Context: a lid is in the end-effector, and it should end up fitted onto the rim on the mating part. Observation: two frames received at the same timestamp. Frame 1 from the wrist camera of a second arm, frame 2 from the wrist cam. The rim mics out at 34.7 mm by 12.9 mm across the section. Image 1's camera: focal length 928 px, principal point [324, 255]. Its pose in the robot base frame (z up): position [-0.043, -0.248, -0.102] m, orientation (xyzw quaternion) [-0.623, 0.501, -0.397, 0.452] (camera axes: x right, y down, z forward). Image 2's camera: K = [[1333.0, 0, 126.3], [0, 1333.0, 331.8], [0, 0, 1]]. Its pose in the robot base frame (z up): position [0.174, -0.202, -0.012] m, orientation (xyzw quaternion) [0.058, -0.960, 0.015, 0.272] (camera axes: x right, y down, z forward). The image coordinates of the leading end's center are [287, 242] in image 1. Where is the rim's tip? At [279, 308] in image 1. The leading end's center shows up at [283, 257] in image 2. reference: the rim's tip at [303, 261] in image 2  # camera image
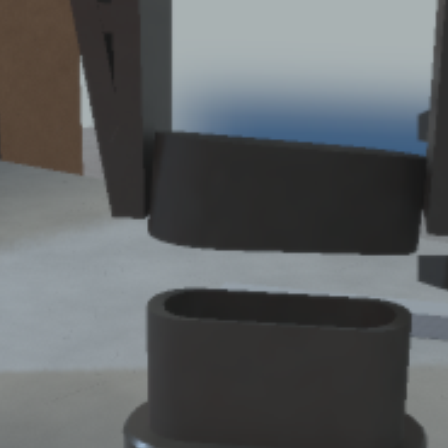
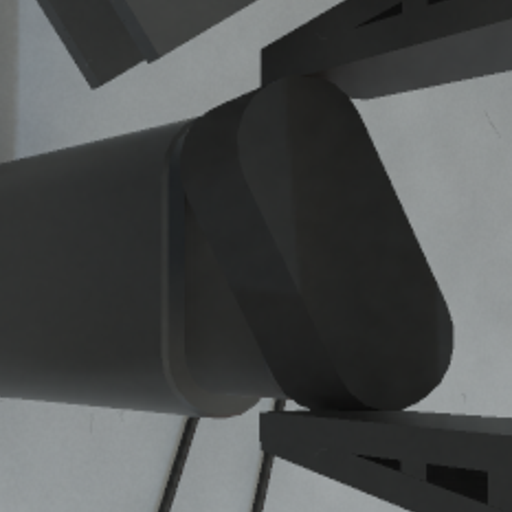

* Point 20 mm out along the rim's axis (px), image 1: [283, 158]
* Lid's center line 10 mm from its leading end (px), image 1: [294, 170]
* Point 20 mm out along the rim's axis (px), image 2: [417, 253]
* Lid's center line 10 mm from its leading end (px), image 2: [331, 247]
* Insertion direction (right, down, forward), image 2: [-0.52, 0.00, 0.85]
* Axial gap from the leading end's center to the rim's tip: 6.8 mm
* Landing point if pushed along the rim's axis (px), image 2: [248, 259]
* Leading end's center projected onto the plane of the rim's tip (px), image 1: [285, 288]
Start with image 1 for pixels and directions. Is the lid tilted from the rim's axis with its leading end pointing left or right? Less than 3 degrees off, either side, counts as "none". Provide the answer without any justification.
Left
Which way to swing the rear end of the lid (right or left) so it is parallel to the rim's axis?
Left
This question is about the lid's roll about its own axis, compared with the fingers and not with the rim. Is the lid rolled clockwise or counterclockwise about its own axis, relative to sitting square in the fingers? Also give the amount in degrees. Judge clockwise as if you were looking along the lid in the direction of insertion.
28 degrees counterclockwise
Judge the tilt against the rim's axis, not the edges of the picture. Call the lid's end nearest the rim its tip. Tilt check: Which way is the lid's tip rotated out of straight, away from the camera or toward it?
The tip is rotated 6° toward the camera.
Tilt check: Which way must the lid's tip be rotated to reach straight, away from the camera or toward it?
The tip must be rotated 6° away from the camera.
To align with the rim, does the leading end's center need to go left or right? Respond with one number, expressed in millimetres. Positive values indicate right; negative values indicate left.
-0.8
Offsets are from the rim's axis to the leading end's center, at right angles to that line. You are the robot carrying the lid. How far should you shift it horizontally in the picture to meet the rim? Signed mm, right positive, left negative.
-0.8 mm
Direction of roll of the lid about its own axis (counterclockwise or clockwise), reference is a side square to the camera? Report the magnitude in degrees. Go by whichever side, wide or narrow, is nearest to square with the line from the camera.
23 degrees counterclockwise
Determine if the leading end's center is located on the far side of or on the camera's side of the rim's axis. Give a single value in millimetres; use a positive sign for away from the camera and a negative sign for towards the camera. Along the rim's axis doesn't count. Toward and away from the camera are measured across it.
8.5
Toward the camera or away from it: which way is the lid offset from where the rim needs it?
Away
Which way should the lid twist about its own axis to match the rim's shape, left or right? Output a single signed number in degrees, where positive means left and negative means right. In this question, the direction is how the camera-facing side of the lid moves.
27
